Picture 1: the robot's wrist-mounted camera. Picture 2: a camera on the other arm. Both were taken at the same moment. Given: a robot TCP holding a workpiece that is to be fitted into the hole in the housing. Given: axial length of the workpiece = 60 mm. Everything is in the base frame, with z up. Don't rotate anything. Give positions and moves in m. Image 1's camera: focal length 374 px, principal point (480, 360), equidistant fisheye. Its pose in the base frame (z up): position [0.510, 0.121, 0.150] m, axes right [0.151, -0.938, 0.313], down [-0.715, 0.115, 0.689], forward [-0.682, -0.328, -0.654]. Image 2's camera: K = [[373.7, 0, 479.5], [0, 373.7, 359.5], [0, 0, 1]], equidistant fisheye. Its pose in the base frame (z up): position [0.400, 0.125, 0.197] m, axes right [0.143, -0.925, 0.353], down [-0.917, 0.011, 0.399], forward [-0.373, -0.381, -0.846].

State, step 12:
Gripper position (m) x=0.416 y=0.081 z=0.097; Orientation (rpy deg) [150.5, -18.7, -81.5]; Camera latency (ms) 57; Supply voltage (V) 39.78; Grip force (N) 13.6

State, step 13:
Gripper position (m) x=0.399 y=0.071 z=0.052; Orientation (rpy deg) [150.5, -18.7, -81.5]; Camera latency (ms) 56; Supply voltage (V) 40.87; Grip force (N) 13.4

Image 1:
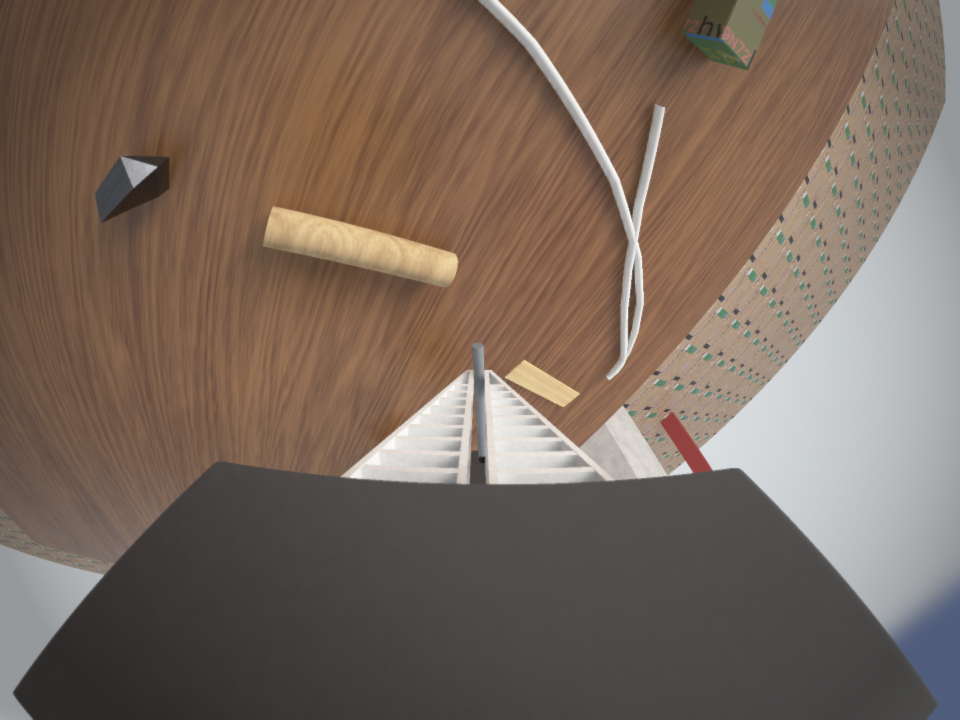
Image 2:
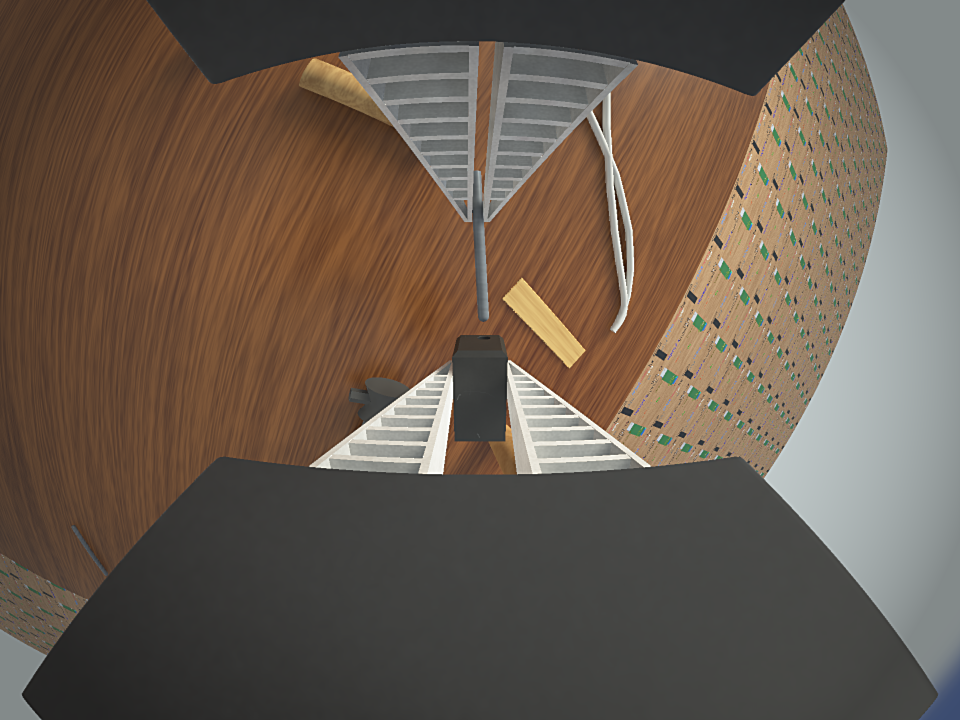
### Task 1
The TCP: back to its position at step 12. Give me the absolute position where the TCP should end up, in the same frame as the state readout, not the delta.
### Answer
x=0.416 y=0.081 z=0.097
